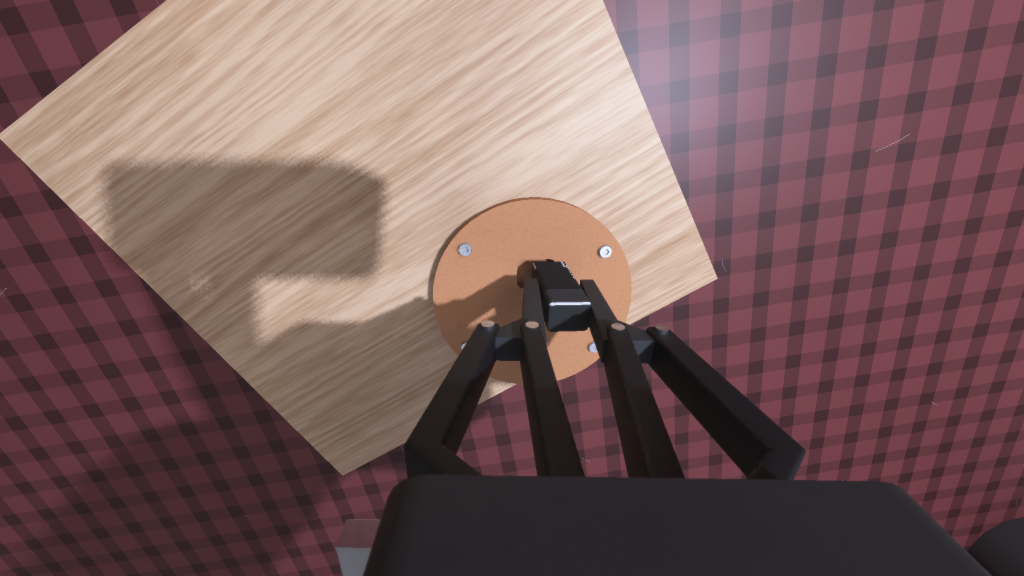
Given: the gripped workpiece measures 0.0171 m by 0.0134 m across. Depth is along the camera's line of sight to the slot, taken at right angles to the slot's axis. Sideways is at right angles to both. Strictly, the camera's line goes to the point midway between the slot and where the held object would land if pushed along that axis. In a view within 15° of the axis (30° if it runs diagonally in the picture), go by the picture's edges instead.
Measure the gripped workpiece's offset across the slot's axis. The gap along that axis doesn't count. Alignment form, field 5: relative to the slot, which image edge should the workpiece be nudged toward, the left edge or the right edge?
Left edge
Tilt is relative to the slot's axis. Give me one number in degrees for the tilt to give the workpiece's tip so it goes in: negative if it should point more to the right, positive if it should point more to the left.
-2°
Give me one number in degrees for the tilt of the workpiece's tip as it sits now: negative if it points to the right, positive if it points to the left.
+2°
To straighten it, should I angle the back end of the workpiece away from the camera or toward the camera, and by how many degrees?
Toward the camera, 5 degrees
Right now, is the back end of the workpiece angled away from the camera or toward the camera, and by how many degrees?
Away from the camera, 5 degrees
